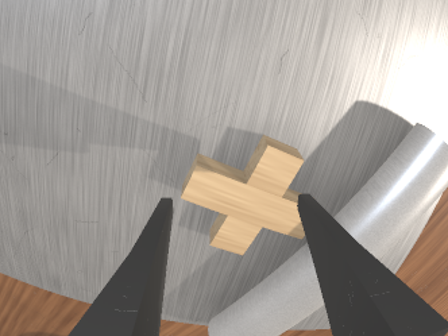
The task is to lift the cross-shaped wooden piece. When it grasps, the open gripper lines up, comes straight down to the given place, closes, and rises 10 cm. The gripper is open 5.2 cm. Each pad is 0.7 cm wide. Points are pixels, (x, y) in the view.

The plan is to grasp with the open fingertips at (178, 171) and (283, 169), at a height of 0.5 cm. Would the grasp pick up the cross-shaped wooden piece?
No.
